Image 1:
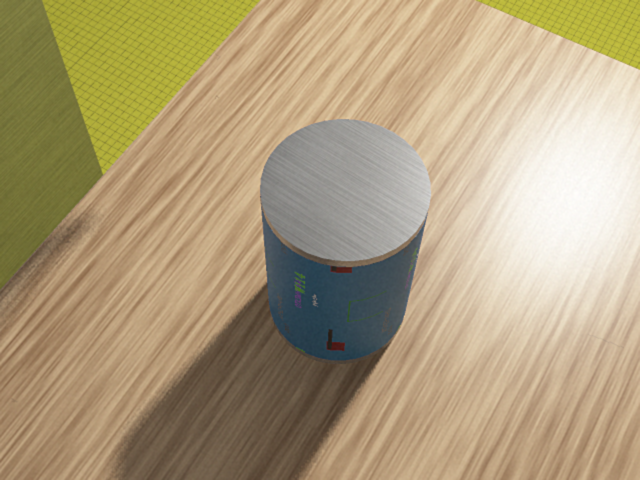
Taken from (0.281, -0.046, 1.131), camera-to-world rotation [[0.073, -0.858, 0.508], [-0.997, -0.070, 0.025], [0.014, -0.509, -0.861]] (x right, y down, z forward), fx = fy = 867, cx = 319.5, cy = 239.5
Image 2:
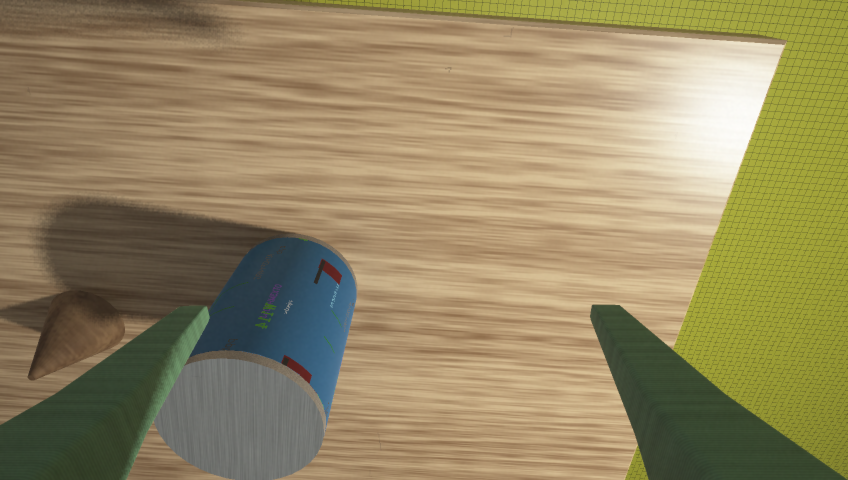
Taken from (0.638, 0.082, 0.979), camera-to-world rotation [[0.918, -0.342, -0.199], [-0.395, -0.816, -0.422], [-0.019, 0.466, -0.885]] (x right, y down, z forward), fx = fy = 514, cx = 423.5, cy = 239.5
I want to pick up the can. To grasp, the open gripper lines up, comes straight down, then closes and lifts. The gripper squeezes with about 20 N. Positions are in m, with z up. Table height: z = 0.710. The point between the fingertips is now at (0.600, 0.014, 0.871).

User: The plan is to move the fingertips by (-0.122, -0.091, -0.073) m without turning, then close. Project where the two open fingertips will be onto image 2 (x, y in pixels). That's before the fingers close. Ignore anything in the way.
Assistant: (166, 440) and (360, 440)

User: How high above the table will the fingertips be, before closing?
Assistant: 0.088 m

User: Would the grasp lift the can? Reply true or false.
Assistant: false
